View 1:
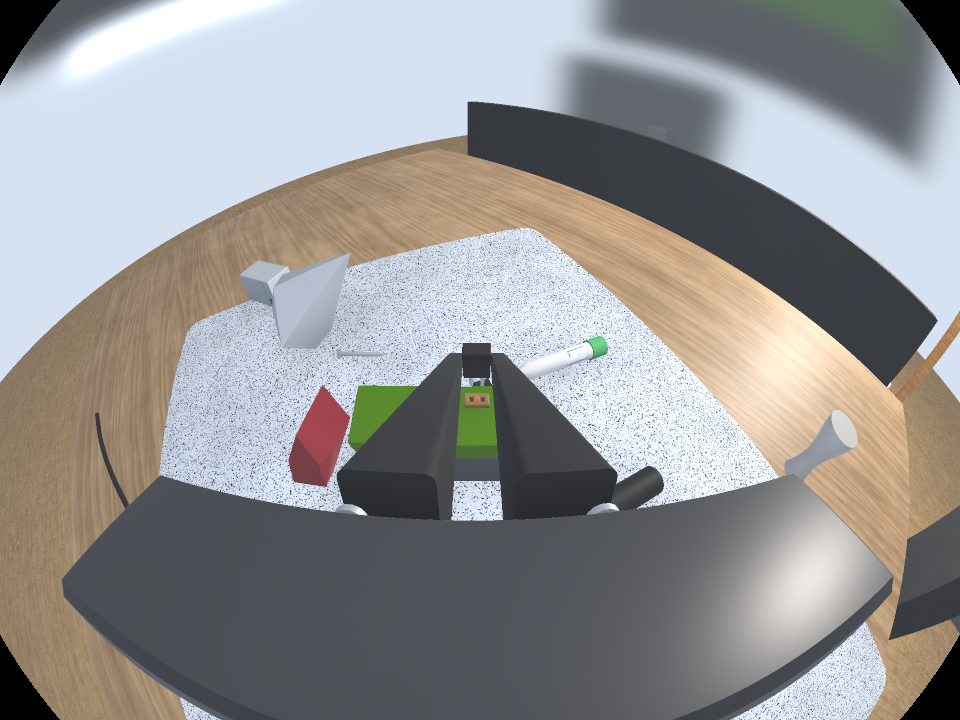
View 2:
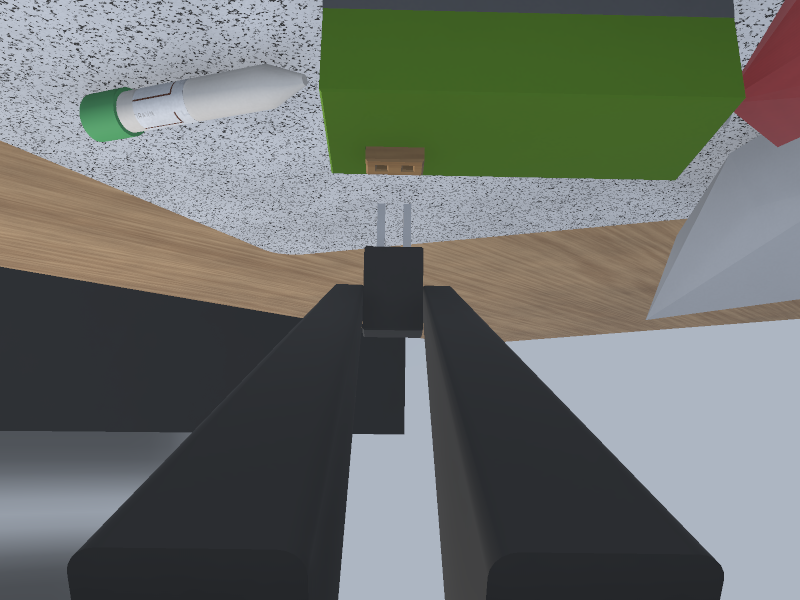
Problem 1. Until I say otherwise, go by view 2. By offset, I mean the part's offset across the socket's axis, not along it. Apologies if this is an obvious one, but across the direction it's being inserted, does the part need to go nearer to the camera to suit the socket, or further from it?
nearer
